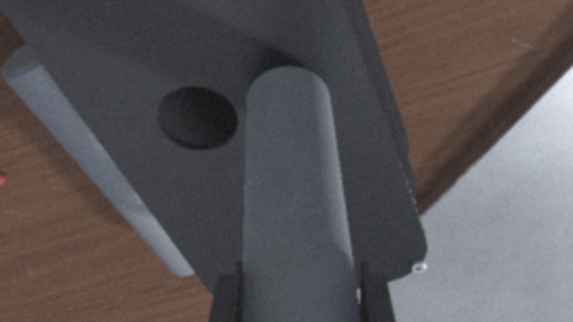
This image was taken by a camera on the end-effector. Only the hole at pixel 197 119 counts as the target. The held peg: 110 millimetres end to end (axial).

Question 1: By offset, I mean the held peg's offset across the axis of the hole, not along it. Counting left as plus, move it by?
23 mm

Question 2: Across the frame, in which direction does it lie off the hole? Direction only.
right

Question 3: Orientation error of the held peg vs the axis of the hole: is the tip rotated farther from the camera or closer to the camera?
farther

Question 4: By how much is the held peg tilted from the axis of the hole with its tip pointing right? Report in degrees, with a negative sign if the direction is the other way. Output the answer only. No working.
-2.6

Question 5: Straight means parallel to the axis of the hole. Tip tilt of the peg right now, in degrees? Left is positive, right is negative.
+2.6°

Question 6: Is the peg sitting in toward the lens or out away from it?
in

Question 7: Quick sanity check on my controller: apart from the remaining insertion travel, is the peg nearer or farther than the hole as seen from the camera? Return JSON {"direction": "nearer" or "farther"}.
{"direction": "nearer"}
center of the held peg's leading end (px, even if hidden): [288, 98]
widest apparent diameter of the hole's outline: 82 px
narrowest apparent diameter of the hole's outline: 63 px
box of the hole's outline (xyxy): [156, 86, 238, 150]
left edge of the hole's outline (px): [156, 115]
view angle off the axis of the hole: 38.8°
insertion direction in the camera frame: [0.00, -0.67, 0.75]
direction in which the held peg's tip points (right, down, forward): [-0.05, -0.65, 0.76]
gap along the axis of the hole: 2 mm
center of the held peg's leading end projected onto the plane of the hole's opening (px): [288, 94]
